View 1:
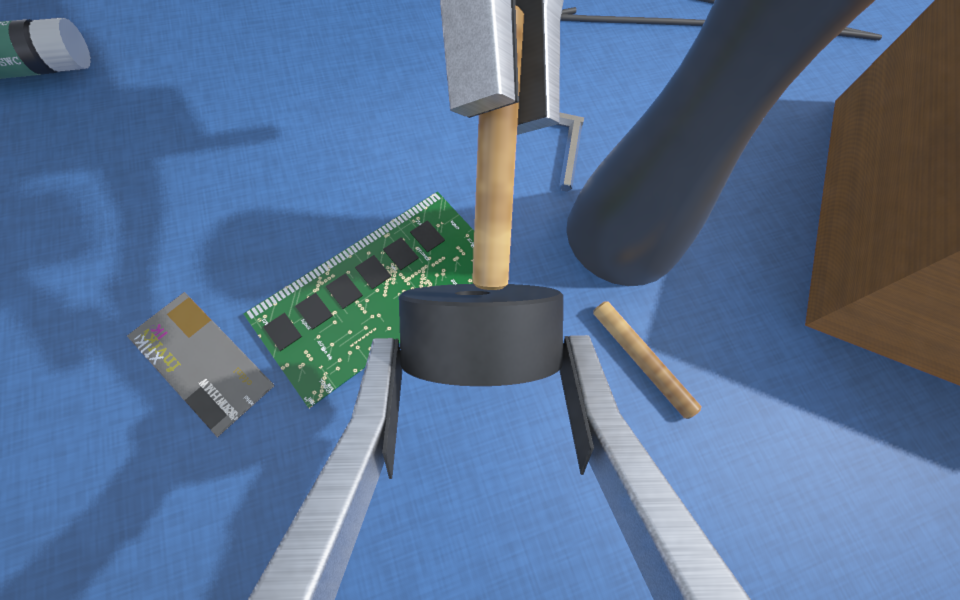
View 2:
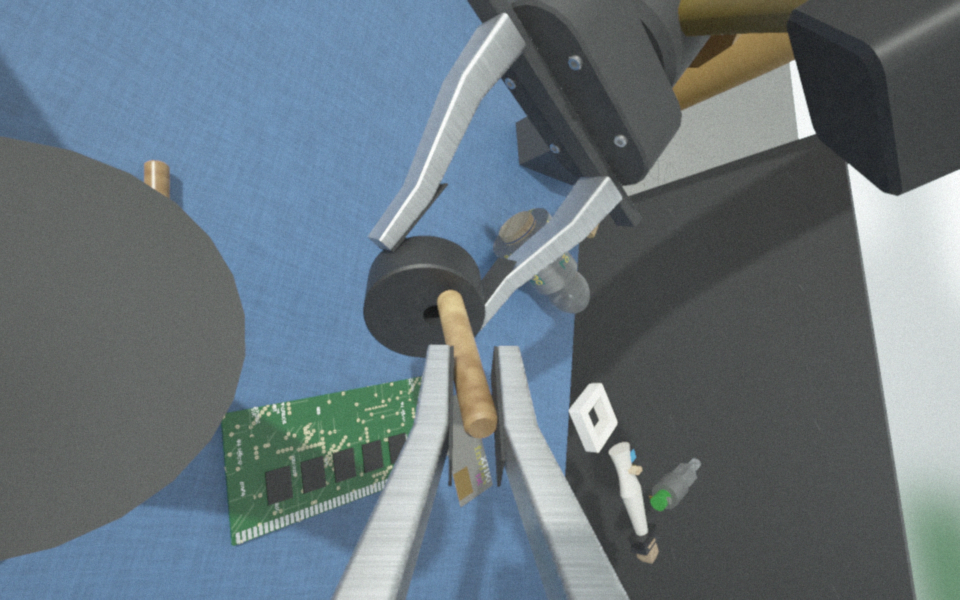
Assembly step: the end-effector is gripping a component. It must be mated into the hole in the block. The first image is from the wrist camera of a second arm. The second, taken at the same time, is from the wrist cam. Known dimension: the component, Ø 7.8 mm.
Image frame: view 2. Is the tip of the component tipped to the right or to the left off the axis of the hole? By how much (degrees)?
Left, 5.3°
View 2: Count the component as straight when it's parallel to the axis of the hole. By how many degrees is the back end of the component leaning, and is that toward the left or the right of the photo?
5.3°, toward the right.
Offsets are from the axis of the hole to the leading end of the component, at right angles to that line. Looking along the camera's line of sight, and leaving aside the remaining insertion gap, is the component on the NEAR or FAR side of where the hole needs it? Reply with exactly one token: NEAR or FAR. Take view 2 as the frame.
NEAR
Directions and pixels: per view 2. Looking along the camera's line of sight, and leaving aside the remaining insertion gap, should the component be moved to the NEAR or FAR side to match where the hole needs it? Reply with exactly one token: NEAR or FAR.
FAR
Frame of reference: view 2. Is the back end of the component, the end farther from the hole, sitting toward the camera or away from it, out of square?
Toward the camera
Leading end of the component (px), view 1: [490, 286]
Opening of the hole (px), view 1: [472, 292]
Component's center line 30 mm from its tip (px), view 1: [496, 142]
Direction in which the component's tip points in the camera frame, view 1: [-0.03, 0.96, 0.28]
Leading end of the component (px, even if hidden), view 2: [449, 299]
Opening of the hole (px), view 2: [436, 315]
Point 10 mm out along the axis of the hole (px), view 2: [436, 336]
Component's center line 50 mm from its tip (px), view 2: [479, 415]
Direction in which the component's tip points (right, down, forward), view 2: [-0.17, -0.51, 0.84]
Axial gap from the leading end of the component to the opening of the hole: 2.4 mm
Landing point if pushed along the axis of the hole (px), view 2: [449, 295]
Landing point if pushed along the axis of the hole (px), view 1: [490, 297]
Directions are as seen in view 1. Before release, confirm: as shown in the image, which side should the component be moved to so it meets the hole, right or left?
Left
